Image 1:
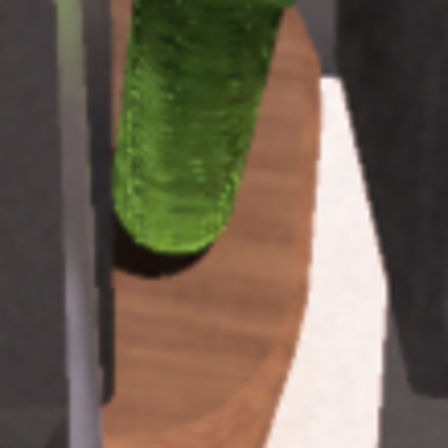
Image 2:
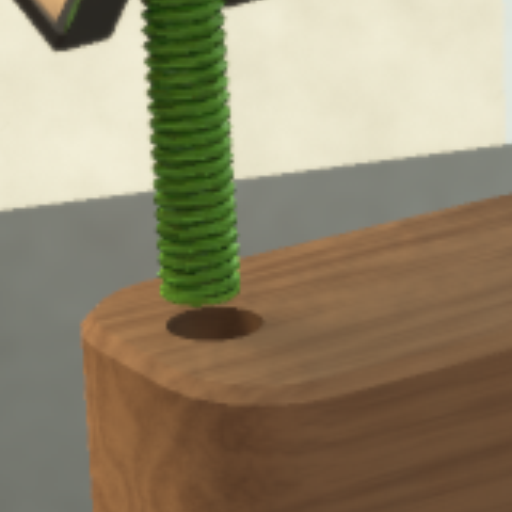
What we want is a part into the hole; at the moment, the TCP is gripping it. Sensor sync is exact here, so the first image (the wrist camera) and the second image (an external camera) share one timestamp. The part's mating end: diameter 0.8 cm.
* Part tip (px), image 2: (200, 293)
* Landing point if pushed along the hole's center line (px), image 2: (202, 326)
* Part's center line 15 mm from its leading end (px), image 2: (191, 144)

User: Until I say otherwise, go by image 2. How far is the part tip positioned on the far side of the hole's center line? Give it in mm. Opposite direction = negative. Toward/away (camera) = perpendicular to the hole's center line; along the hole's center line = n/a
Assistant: -1
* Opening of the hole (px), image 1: (151, 207)
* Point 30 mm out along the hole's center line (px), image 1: (170, 25)
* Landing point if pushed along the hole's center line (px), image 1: (171, 211)
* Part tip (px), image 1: (173, 193)
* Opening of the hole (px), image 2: (214, 323)

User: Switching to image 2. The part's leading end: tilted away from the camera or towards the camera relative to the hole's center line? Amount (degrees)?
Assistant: 1° away
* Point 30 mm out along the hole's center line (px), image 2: (199, 22)
